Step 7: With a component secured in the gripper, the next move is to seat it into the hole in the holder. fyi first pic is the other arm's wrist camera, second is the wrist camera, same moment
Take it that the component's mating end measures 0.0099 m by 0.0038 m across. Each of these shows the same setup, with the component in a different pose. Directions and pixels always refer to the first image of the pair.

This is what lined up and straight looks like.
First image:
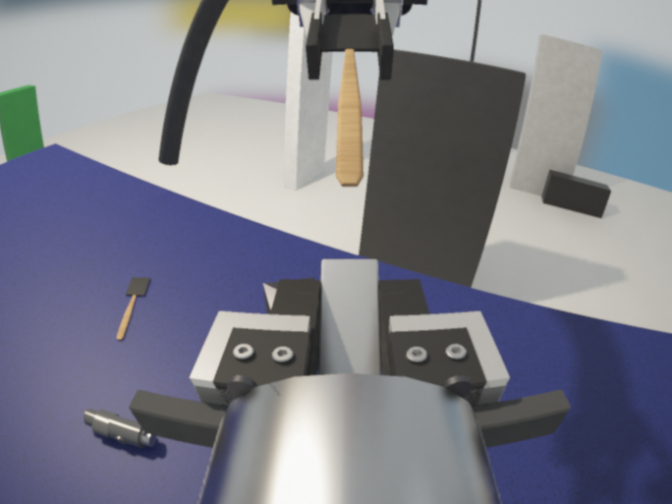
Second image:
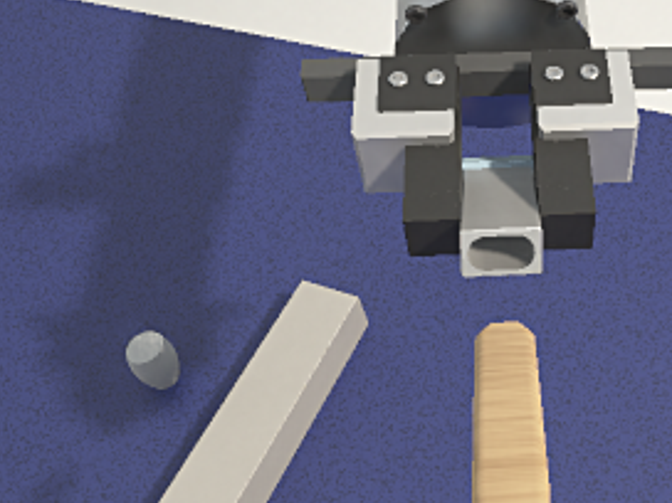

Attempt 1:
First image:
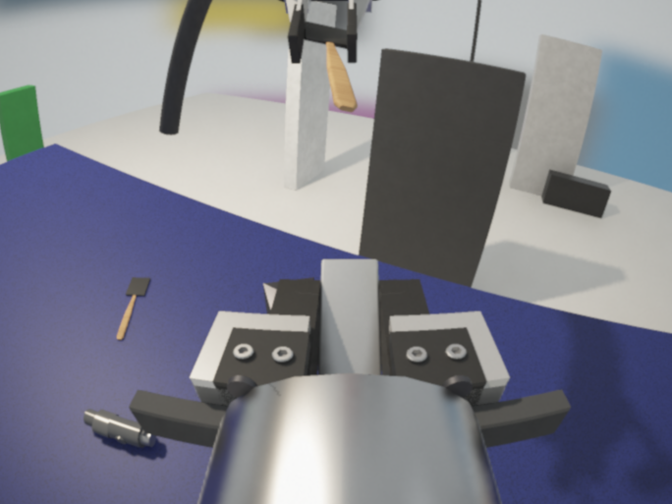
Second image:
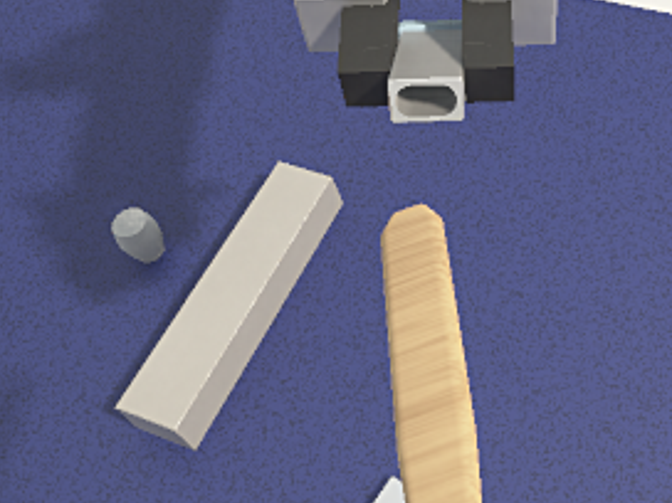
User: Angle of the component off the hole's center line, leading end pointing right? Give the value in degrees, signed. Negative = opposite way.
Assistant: 7
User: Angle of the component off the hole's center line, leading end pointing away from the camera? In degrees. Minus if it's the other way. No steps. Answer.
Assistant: -13
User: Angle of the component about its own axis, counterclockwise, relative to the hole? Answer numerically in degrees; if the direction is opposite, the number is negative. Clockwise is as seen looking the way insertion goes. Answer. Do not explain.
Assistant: 17
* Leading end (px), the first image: (346, 109)
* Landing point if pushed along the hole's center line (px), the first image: (345, 258)
